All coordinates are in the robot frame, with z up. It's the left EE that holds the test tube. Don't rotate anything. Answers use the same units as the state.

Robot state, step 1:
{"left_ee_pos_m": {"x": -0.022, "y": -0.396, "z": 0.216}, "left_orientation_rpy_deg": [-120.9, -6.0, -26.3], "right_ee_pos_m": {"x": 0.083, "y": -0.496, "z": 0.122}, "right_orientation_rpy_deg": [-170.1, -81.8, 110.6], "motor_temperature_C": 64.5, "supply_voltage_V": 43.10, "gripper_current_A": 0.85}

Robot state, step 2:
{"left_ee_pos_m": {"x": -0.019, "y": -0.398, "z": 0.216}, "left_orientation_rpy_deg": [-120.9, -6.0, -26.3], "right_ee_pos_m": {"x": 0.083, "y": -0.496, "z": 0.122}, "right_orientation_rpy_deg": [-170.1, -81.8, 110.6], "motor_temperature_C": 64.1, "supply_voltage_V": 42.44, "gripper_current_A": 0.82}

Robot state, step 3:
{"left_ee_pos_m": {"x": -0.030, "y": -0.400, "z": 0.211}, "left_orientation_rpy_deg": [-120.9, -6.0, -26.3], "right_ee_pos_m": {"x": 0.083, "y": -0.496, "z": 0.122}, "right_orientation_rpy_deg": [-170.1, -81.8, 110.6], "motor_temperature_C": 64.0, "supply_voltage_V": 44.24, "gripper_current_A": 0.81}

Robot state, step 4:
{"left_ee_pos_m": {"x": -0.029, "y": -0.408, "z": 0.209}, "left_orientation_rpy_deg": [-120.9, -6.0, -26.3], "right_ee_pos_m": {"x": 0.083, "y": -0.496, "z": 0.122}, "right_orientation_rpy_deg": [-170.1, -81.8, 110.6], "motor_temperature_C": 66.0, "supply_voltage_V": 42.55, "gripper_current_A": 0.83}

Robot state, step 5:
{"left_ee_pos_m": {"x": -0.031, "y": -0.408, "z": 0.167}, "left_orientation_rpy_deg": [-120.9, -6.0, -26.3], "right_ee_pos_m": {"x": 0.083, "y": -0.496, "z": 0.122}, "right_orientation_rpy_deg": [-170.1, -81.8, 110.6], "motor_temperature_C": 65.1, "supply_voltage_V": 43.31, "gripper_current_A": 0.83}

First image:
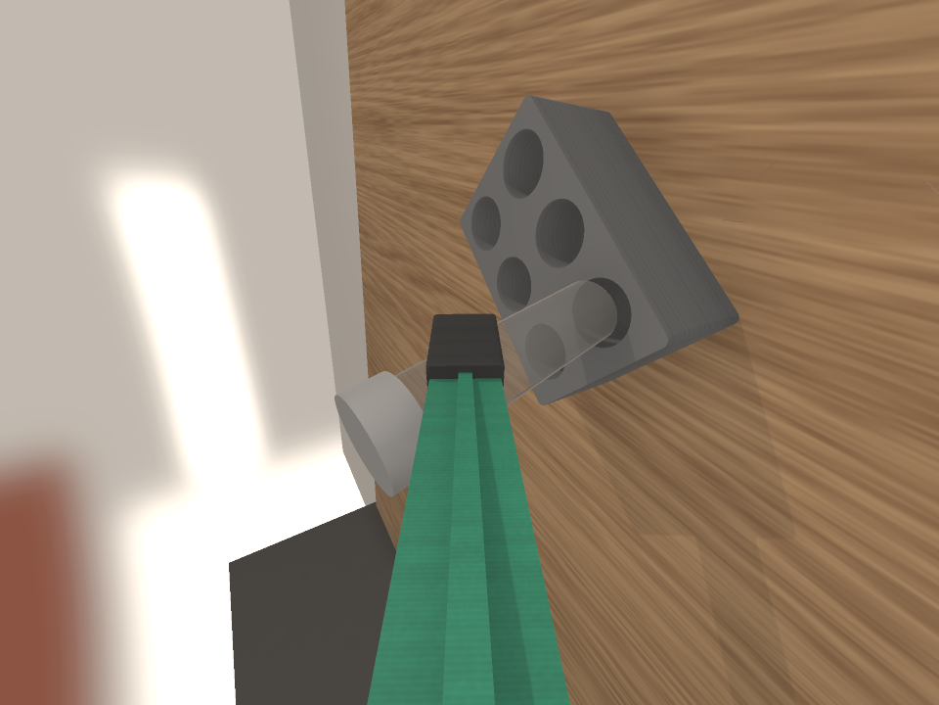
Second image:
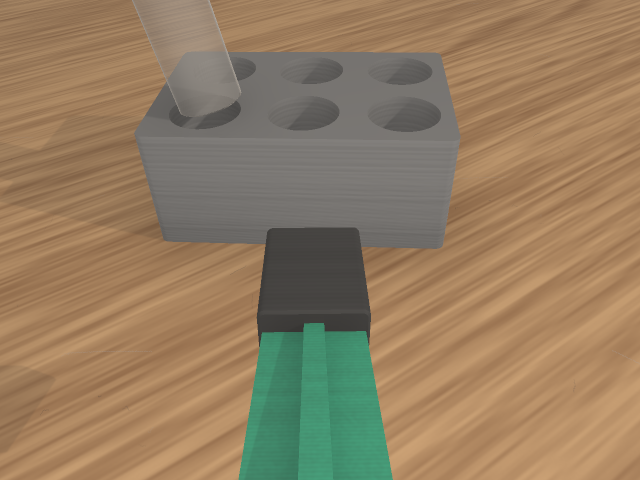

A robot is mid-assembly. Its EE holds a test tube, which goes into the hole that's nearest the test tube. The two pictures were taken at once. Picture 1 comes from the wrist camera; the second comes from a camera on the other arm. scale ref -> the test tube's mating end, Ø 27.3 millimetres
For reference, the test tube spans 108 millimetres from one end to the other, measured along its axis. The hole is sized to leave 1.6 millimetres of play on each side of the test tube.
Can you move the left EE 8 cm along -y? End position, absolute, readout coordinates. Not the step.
{"x": -0.031, "y": -0.488, "z": 0.167}
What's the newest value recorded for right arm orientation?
[-170.1, -81.8, 110.6]
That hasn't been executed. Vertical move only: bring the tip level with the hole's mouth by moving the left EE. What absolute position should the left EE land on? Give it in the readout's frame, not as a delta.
{"x": -0.031, "y": -0.408, "z": 0.164}
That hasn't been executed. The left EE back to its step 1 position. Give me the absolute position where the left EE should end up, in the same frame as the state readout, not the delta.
{"x": -0.022, "y": -0.396, "z": 0.216}
